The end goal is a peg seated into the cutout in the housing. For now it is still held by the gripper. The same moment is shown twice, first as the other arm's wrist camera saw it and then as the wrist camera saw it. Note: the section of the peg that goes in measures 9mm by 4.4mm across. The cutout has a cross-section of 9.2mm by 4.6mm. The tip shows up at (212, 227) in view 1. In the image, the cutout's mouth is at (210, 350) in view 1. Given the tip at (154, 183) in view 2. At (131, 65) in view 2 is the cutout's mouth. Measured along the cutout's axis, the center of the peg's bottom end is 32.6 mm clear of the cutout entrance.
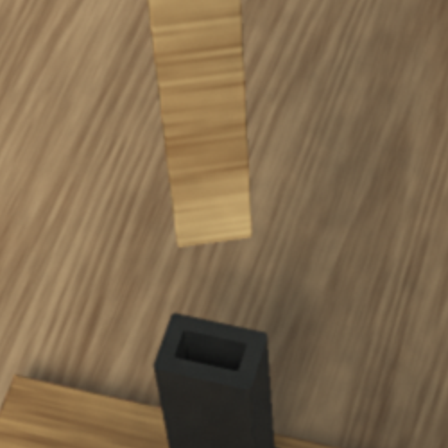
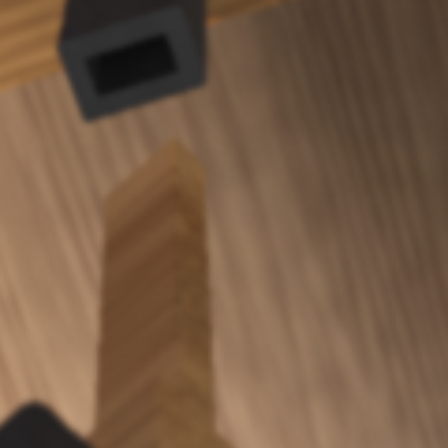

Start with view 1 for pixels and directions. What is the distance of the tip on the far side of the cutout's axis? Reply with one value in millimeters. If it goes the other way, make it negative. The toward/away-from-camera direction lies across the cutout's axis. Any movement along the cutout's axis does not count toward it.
-2
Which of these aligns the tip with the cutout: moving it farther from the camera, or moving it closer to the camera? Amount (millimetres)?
2 mm farther
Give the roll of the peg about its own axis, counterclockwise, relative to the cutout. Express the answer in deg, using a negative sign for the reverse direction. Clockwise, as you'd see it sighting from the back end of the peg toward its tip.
24
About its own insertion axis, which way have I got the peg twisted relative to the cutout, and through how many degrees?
Counterclockwise, through 24 degrees.
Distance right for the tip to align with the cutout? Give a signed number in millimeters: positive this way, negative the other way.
-2
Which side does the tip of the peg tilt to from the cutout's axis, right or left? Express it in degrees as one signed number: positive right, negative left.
-1
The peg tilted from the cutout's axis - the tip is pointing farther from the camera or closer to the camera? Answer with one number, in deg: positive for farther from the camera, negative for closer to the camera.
1
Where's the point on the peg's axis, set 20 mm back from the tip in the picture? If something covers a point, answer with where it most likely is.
(203, 123)
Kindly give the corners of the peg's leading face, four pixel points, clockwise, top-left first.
(172, 217), (247, 207), (252, 237), (177, 247)
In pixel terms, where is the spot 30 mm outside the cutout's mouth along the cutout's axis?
(194, 225)
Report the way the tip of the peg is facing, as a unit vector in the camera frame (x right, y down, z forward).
[0.00, 0.52, 0.86]
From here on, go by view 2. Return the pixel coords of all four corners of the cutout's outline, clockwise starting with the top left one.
(83, 58), (166, 31), (179, 71), (97, 97)
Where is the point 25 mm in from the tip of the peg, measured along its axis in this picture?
(154, 294)
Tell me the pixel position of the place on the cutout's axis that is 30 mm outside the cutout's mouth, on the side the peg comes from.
(121, 169)
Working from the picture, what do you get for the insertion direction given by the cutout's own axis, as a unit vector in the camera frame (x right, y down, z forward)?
[0.02, -0.47, 0.88]
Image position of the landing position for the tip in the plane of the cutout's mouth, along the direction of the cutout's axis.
(161, 69)
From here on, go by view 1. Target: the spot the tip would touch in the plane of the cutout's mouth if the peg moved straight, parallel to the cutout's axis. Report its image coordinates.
(227, 363)
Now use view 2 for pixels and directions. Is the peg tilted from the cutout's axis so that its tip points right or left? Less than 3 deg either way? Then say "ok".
ok
